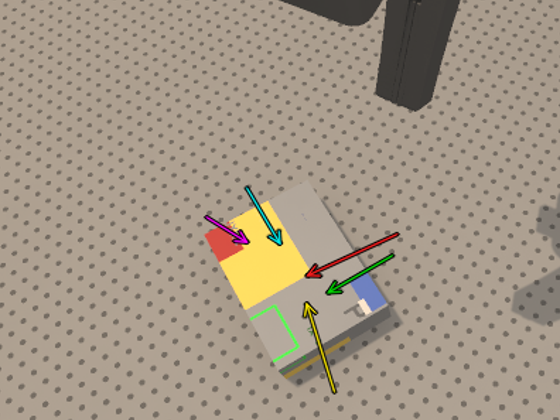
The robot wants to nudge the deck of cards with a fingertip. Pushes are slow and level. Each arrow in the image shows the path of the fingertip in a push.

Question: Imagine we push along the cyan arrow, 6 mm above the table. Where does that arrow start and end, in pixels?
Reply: From [246, 187] to [279, 243]

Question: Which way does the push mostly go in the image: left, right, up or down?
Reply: down

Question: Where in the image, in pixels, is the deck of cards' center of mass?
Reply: [297, 275]

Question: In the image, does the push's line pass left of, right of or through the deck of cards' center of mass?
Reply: Through it

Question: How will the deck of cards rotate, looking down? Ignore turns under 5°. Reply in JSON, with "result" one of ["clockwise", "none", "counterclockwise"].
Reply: {"result": "none"}
